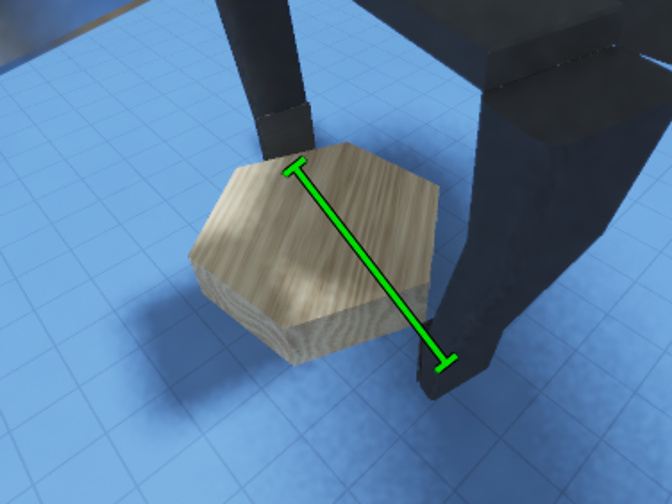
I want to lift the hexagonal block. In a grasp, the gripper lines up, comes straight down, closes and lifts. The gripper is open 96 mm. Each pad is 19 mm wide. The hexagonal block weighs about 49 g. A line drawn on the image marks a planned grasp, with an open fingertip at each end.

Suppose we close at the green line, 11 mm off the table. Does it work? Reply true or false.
true
